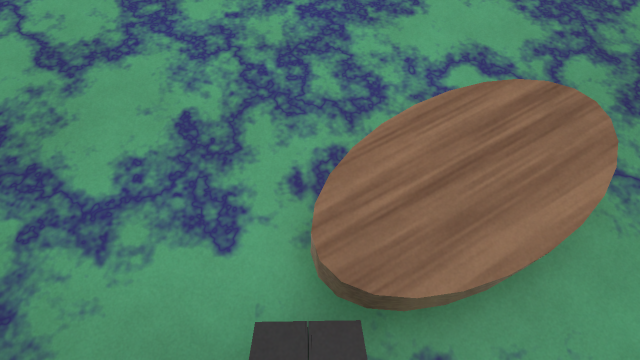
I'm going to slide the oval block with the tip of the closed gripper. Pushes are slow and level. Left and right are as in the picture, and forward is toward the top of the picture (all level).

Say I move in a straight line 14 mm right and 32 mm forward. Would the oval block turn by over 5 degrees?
Yes
